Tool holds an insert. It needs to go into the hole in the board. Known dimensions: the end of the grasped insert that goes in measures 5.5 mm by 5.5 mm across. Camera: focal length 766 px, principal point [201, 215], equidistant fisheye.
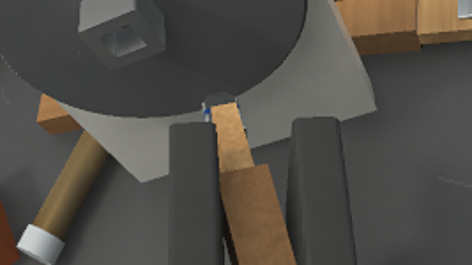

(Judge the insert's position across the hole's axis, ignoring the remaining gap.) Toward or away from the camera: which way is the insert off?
Away from the camera

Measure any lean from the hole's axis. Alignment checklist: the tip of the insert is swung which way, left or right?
left

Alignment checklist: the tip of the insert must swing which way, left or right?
right

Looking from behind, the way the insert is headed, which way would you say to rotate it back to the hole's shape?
Counterclockwise.

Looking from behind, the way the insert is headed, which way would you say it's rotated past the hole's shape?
Clockwise.

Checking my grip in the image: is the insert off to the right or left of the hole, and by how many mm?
Right, 15 mm

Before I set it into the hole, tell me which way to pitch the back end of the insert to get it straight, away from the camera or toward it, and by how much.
Away from the camera by 4°

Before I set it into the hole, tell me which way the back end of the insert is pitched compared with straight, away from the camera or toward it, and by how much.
Toward the camera by 4°

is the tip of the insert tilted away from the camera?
yes
